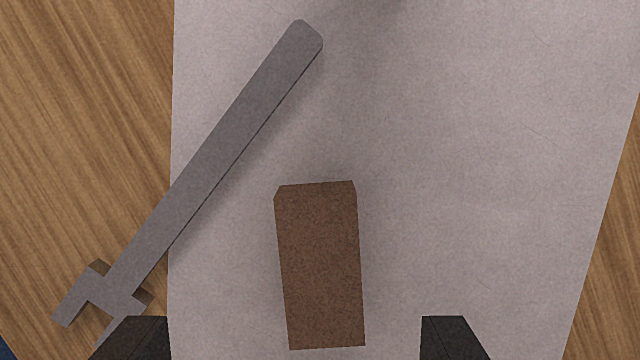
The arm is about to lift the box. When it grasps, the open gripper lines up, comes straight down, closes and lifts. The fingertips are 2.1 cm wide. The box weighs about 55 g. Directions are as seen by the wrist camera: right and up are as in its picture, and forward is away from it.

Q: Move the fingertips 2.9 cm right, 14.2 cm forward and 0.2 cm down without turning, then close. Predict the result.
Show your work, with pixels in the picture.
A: Open fingertips: (289, 259) and (407, 259)
Their height above the table: 1.7 cm
Way in: a finger hits the box at (285, 274).
Answer: A finger hits the box on the way in.

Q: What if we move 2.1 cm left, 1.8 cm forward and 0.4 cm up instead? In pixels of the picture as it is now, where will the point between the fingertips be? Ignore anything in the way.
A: (243, 313)

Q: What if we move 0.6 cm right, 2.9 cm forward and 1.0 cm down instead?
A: (313, 337)

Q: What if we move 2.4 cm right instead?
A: (363, 343)
